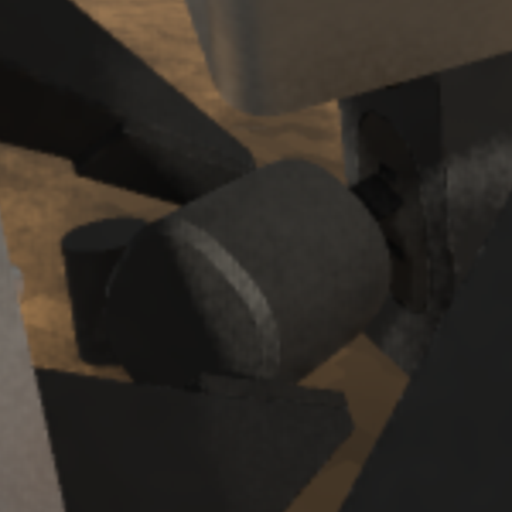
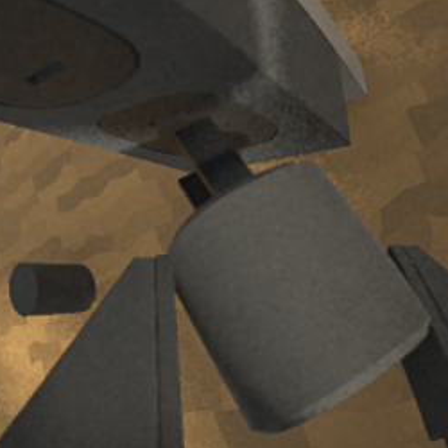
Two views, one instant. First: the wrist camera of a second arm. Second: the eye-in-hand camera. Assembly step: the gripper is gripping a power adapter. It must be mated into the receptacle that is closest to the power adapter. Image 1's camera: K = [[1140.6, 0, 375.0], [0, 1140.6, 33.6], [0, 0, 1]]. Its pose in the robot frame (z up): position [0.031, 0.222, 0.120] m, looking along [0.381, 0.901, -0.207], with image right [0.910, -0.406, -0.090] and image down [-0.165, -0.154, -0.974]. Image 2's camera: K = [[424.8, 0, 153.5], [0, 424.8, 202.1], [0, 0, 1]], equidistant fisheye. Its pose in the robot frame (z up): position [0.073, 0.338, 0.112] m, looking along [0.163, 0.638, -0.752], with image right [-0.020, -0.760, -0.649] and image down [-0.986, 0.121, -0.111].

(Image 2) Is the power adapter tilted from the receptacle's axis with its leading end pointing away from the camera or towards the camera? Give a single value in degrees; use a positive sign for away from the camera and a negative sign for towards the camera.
21
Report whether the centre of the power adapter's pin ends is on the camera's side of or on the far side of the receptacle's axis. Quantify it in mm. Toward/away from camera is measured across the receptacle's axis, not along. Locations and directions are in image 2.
0.3 mm to the camera's side
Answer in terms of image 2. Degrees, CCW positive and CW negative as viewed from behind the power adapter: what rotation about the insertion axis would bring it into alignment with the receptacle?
41°
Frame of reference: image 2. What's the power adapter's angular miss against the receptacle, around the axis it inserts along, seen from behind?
41 degrees clockwise
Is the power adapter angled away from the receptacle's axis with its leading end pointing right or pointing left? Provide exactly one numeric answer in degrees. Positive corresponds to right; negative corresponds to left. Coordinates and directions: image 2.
-27
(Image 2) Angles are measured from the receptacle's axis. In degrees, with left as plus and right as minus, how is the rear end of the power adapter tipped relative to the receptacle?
-27°
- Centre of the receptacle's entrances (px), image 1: [391, 211]
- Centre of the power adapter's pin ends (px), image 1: [369, 215]
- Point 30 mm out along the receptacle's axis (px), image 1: [204, 258]
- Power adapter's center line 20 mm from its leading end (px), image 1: [291, 264]
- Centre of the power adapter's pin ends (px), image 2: [192, 151]
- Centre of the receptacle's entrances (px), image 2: [191, 130]
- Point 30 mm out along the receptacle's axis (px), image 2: [198, 313]
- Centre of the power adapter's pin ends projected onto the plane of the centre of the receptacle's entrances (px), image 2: [191, 130]
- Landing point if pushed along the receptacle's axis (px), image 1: [391, 210]
